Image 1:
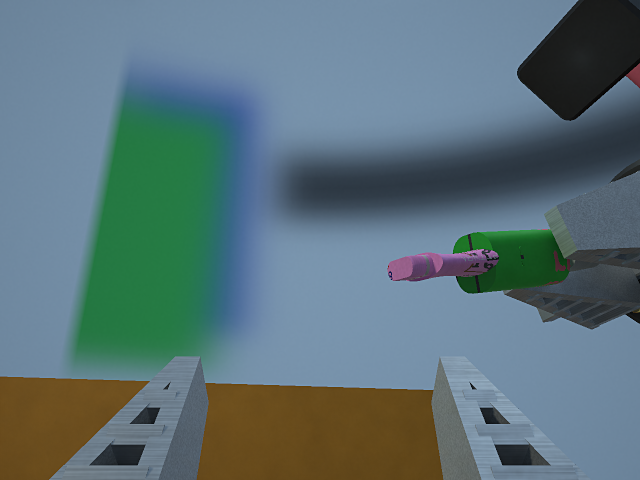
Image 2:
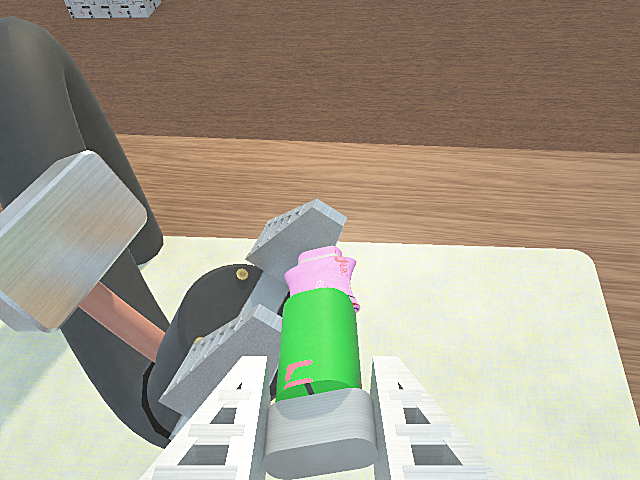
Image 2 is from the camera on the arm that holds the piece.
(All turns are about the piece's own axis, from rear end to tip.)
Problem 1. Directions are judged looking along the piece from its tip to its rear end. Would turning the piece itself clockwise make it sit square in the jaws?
no

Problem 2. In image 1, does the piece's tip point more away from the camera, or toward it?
toward
